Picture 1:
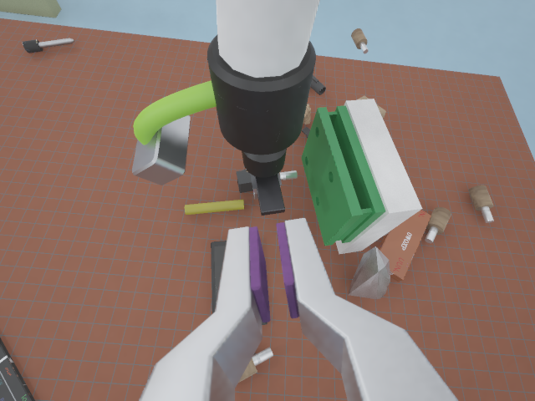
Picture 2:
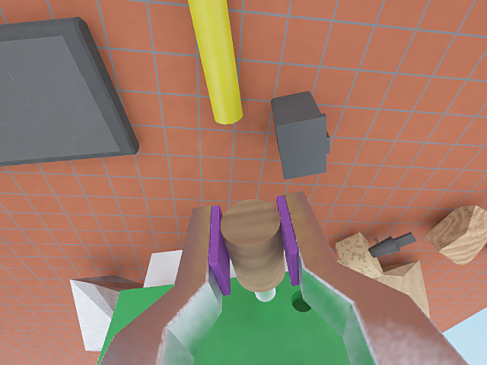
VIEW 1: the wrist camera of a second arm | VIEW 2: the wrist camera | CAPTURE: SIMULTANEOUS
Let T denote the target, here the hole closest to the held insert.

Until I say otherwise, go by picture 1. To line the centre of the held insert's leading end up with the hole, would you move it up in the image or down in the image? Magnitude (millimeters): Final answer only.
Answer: up, 11.0 mm
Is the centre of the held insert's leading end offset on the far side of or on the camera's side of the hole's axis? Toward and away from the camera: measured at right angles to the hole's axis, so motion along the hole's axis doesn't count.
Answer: camera's side
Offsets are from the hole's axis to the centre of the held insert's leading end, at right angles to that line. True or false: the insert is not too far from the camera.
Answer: True
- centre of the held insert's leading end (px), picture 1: (296, 174)
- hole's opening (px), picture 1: (306, 161)
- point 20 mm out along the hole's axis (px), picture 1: (285, 163)
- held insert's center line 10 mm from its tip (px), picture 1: (285, 175)
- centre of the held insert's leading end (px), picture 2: (265, 291)
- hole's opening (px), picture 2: (302, 300)
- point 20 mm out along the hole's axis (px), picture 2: (301, 276)
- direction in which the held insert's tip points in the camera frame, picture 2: [0.14, 0.76, 0.64]
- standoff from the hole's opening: 12.8 mm
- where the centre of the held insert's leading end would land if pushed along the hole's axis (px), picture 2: (268, 306)
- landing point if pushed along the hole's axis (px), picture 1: (310, 172)
